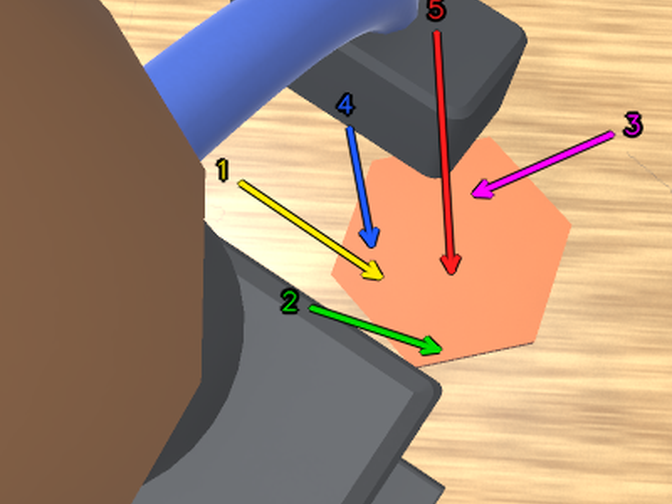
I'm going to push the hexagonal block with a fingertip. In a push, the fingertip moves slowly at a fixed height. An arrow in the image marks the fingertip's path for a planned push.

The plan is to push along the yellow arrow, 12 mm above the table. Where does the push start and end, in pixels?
From [241, 183] to [379, 276]

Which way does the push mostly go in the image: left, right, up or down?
right

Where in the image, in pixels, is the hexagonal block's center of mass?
[453, 253]

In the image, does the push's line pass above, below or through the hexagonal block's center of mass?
Below it

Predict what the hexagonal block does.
It slides, and turns counterclockwise by about 15° (seen from above).
